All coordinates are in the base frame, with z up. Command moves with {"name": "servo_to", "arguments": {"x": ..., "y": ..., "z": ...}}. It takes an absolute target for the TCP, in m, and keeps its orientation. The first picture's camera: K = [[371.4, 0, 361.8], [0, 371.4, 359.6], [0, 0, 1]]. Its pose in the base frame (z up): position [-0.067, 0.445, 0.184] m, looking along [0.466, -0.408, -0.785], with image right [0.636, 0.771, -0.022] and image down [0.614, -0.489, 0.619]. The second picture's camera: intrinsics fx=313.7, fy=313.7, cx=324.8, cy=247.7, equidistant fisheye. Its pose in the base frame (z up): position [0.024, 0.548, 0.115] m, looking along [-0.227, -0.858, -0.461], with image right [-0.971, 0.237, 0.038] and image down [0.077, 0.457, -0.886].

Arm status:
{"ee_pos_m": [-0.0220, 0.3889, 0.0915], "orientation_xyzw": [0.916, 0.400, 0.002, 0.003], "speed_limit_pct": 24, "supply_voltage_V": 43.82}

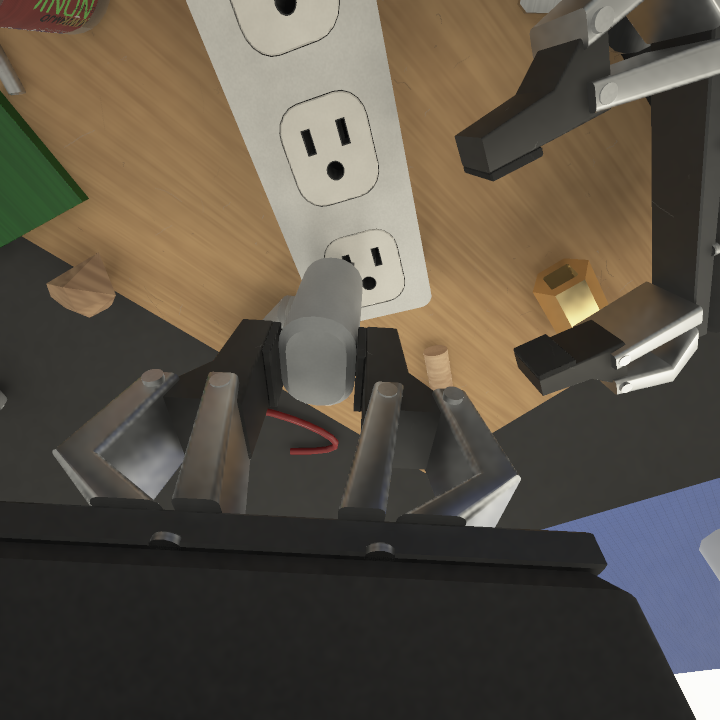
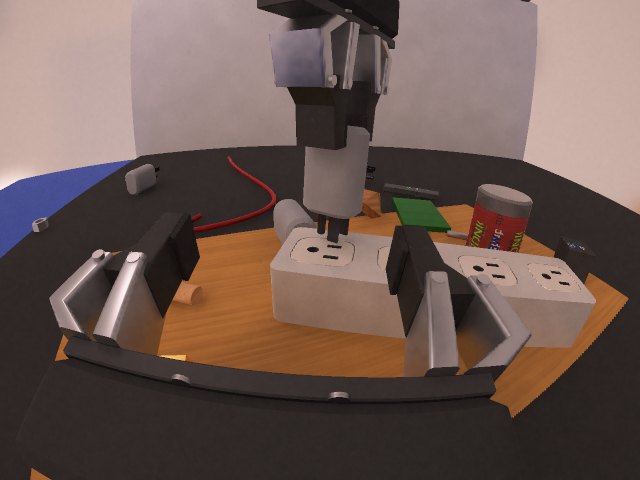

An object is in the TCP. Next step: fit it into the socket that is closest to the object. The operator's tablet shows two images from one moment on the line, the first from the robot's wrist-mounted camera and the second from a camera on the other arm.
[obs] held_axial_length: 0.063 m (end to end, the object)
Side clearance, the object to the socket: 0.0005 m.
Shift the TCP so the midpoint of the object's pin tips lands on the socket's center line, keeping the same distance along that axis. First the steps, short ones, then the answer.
Now at [-0.0220, 0.3889, 0.0915]
Move by [0.0061, 0.0105, 0.0000]
x: -0.0220 + 0.0061 = -0.0159
y: 0.3889 + 0.0105 = 0.3994
z: 0.0915 + 0.0000 = 0.0915
=> {"name": "servo_to", "arguments": {"x": -0.0159, "y": 0.3994, "z": 0.0915}}

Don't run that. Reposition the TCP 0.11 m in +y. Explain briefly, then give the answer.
Now at [-0.0220, 0.3889, 0.0915]
Move by [0.0000, 0.1100, 0.0000]
x: -0.0220 + 0.0000 = -0.0220
y: 0.3889 + 0.1100 = 0.4989
z: 0.0915 + 0.0000 = 0.0915
=> {"name": "servo_to", "arguments": {"x": -0.0220, "y": 0.4989, "z": 0.0915}}
